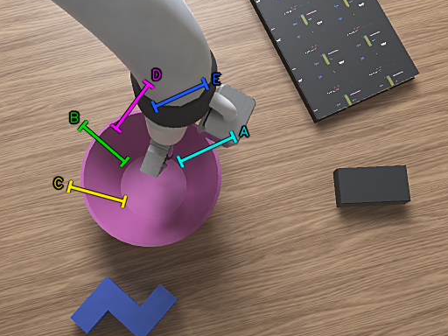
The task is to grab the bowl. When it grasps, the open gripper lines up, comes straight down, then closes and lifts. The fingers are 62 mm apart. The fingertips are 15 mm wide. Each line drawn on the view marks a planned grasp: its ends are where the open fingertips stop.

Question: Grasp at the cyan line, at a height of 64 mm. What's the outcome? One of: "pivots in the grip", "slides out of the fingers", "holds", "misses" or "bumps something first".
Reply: misses
